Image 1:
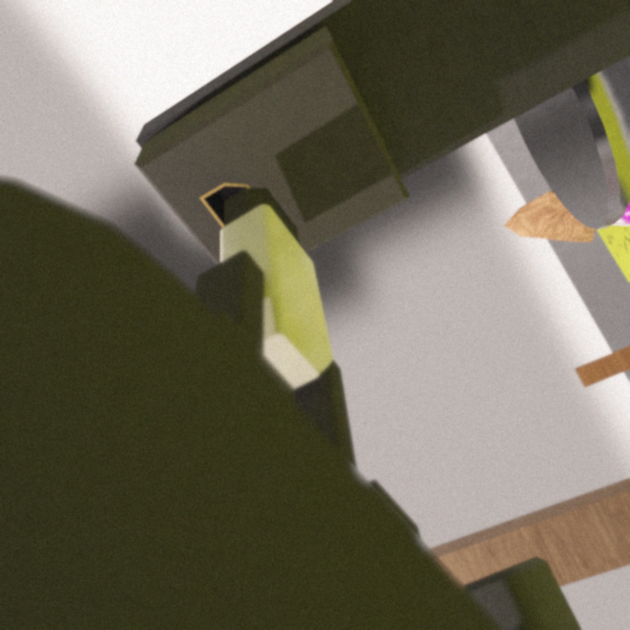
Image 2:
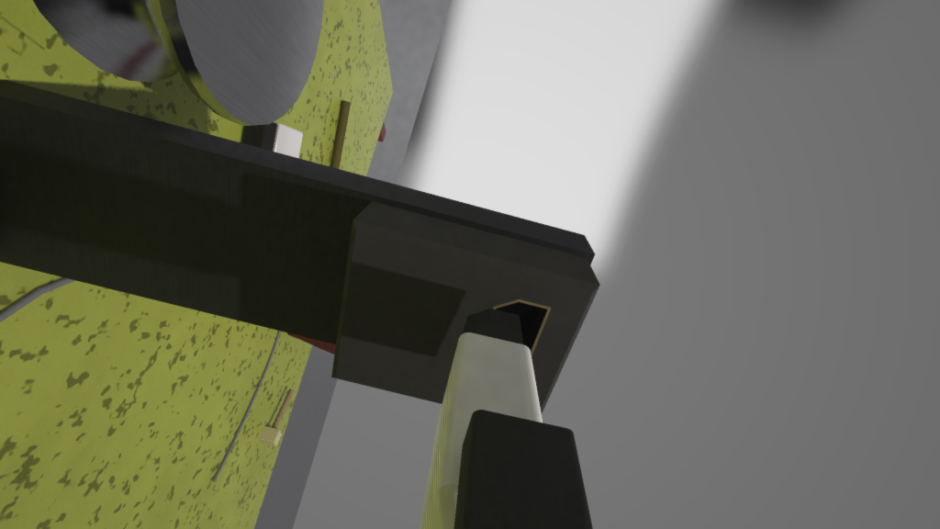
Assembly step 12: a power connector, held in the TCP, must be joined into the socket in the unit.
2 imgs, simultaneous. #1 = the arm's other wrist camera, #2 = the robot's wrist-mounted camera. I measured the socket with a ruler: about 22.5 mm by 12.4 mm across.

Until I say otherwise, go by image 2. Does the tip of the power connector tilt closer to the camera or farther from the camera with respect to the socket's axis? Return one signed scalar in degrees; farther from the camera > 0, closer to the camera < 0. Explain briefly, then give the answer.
Tip at x=483, y=348
20 mm back along its center line: x=482, y=403
If it were straight, that would be at x=480, y=409
The difference has a component of 6.3 px closer to the camera
At about 3.87 px/mm, that's 6.3 / 3.87 = 1.6 mm
Its tail end leans asin(1.6 / 20) = 5° that way, so its tip points farther from the camera
=> 5
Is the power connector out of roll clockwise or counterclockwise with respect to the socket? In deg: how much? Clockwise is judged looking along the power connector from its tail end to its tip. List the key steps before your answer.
Across its tip, its midline runs from x=460, y=342 to x=507, y=353
Matched to the socket, that would run from x=460, y=342 to x=506, y=354
So it's rolled about 2° counterclockwise
=> counterclockwise, 2 degrees
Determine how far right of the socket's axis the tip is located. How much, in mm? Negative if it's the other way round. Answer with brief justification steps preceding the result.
Tip at x=483, y=348, socket at x=510, y=339
Gap along the axis ≈ 6.9 mm
Pushed straight in, it lands at x=484, y=331
Its miss has a component of 26.0 px left
Scale that way ≈ 3.87 px/mm
Offset = 26.0 / 3.87 = 6.7 mm
=> -6.7
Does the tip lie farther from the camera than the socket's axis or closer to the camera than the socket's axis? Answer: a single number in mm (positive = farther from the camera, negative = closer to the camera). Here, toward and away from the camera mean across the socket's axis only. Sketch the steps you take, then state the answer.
Image 2: tip at x=483, y=348, socket at x=510, y=339
Image 1: tip at x=264, y=218, socket at x=243, y=218
Let g be the gap along the axis, d the offset away from image 2's camera, and s the offset to the right in image 2
s ≈ -6.7 mm
In image 2 it looks 1.9 mm out along the axis: 0.58 g + 0.82 d + 0.04 s = 1.9
In image 1 it looks -0.3 mm out along the axis: 0.46 g - 0.55 d + 0.7 s = -0.3
Solving: g = 6.9 mm, d = -2.2 mm
=> -2.2
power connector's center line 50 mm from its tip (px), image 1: x=279, y=344
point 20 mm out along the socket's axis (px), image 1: x=242, y=254
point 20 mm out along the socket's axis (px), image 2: x=513, y=394
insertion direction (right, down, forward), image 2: [0.06, -0.42, 0.91]
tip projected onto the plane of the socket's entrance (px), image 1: x=264, y=207
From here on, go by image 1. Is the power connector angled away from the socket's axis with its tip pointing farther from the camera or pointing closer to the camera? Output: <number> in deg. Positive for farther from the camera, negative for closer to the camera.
-4
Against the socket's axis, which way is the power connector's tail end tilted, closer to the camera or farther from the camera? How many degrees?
farther, 4 degrees
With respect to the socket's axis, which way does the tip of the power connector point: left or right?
left
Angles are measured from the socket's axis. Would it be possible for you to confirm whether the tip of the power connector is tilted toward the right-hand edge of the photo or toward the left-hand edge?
It is tilted toward the left-hand edge.
